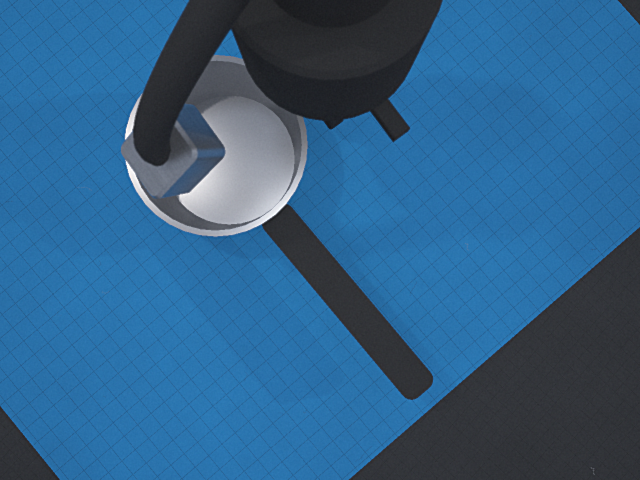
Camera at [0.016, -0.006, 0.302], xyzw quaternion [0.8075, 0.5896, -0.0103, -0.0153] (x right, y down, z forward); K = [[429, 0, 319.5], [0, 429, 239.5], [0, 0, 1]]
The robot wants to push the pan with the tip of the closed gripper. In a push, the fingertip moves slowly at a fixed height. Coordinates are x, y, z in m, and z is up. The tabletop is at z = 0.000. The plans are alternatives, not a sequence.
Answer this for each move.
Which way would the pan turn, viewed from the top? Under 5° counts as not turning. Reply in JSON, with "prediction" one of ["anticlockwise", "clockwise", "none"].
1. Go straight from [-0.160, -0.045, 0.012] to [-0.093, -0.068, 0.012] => {"prediction": "anticlockwise"}
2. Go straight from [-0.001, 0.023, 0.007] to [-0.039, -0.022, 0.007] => {"prediction": "none"}
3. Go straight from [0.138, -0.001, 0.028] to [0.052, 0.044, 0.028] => {"prediction": "anticlockwise"}
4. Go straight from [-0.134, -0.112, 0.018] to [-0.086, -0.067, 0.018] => {"prediction": "none"}
